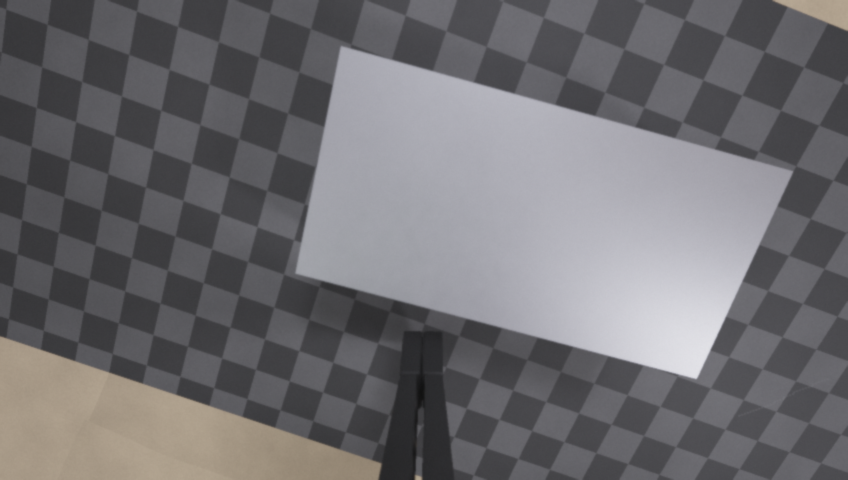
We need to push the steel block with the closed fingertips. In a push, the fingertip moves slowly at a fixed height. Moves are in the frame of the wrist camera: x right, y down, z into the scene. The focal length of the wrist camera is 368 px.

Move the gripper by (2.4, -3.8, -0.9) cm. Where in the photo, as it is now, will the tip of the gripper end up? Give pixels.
(499, 238)

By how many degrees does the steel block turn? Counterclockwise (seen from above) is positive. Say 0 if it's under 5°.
0
